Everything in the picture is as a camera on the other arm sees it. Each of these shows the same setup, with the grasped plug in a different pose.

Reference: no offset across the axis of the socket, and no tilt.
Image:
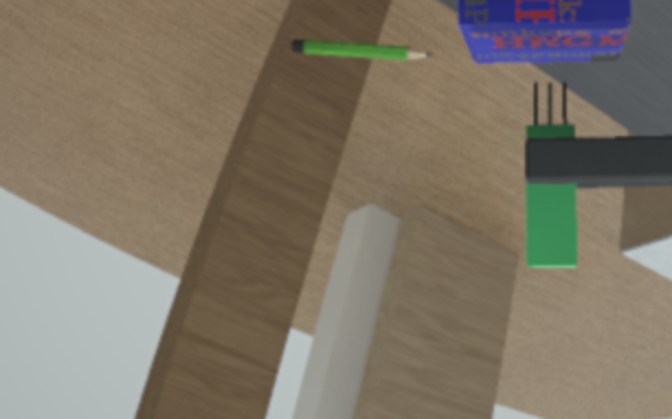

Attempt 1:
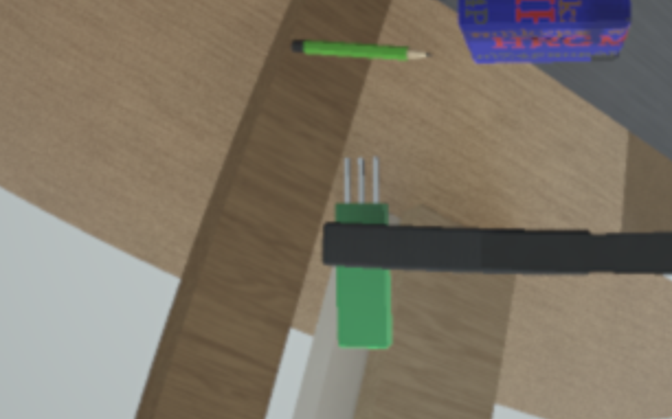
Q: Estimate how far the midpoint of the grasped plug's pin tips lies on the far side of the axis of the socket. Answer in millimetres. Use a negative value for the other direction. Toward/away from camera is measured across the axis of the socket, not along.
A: -2.3
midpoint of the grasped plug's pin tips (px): (361, 157)
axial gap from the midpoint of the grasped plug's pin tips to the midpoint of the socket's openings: 21.9 mm

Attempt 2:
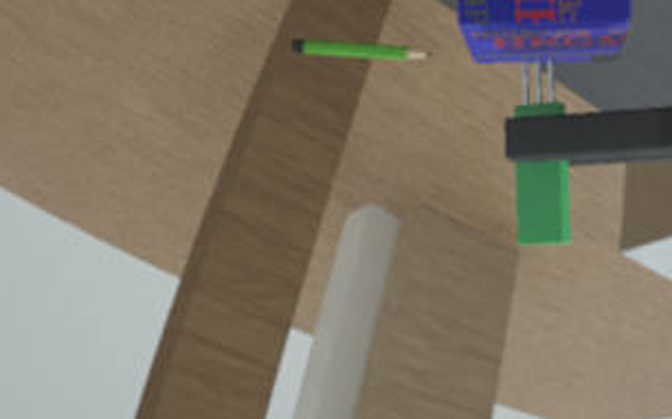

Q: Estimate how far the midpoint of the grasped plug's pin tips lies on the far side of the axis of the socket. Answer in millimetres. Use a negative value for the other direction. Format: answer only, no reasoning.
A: 1.0
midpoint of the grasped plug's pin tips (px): (537, 62)
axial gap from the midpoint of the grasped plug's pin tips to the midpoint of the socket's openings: 4.2 mm

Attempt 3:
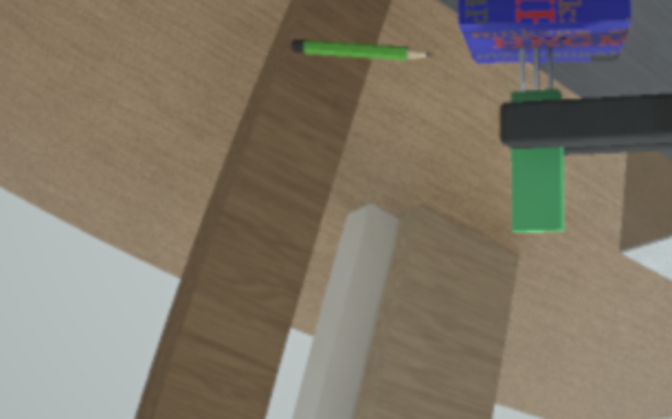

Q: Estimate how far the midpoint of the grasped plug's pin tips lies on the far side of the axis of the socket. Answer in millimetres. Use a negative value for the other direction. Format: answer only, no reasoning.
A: 0.0
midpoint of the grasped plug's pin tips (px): (536, 49)
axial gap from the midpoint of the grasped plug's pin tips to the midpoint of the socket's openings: 2.0 mm

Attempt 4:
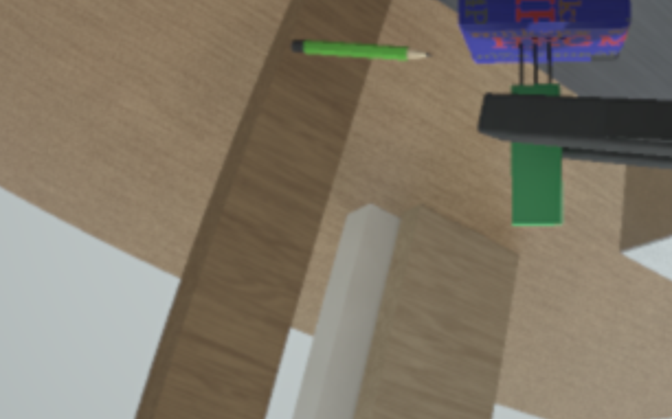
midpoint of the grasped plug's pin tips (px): (535, 43)
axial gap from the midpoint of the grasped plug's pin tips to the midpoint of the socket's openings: 0.9 mm

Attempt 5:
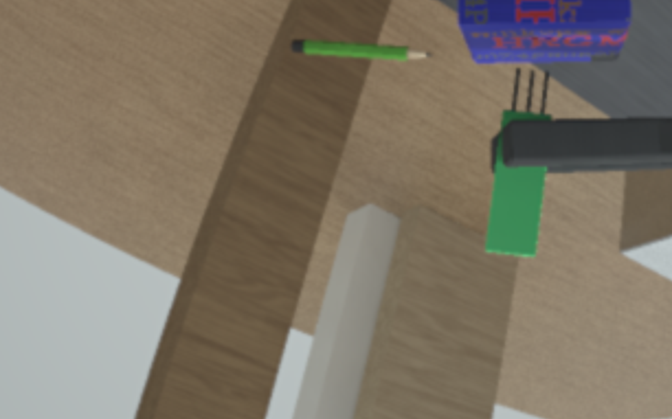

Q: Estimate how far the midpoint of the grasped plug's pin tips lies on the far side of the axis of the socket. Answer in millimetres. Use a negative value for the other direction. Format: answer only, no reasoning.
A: -1.0
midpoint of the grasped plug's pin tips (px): (532, 70)
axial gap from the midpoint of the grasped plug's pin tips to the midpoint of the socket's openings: 6.1 mm

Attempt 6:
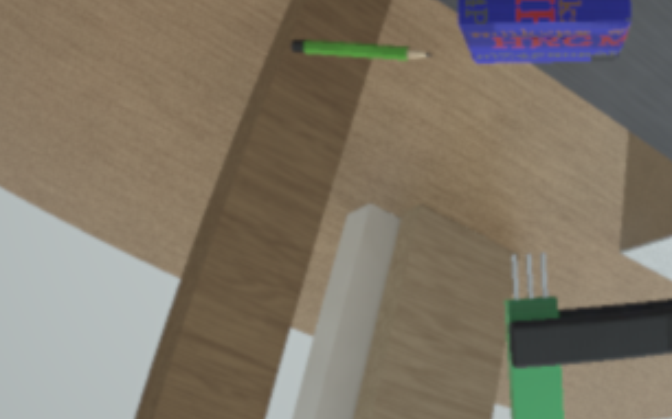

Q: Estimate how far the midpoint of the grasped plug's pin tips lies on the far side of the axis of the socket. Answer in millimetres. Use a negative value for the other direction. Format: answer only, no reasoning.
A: 0.1
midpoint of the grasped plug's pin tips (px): (528, 253)
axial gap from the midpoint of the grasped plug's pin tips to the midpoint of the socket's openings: 38.2 mm

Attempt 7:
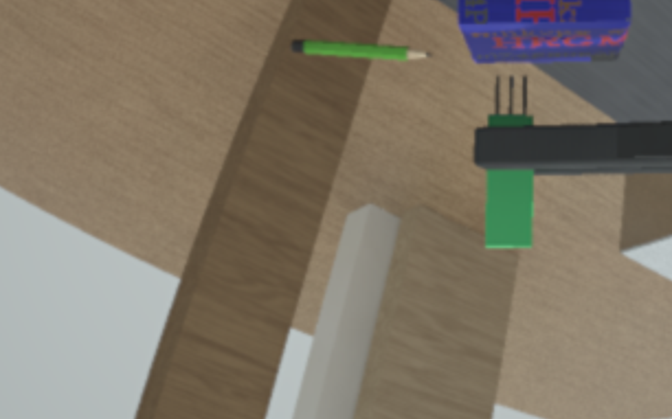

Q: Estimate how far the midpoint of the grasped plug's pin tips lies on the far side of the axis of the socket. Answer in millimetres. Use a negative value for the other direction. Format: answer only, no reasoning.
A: 9.2
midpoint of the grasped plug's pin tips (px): (511, 75)
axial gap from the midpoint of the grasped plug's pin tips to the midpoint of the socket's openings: 4.7 mm
